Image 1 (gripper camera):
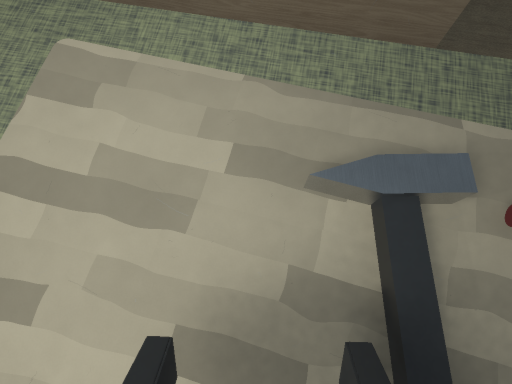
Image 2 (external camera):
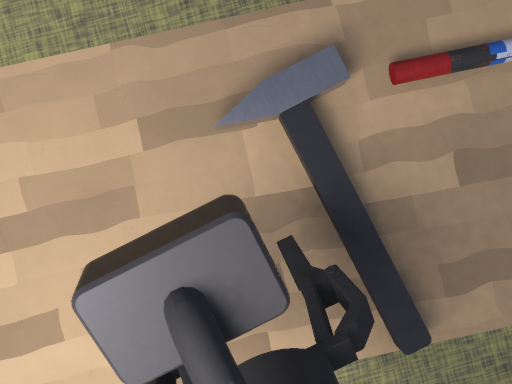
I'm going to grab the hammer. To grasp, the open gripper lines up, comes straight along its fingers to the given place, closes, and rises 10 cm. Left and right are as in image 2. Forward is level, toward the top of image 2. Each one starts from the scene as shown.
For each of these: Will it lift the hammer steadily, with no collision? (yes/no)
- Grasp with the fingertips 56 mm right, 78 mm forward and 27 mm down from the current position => no
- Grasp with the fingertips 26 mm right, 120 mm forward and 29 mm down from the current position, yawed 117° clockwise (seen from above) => no
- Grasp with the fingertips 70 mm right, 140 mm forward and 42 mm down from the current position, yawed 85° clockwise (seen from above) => yes
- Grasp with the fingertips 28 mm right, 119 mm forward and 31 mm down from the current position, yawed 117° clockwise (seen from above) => no
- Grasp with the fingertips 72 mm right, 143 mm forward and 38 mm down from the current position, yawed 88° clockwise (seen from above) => yes
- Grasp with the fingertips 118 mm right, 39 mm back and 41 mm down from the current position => no
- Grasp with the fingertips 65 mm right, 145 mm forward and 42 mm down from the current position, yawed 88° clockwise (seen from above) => yes
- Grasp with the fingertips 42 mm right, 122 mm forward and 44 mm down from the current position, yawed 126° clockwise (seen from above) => no
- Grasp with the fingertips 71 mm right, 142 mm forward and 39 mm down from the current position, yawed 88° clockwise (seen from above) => yes
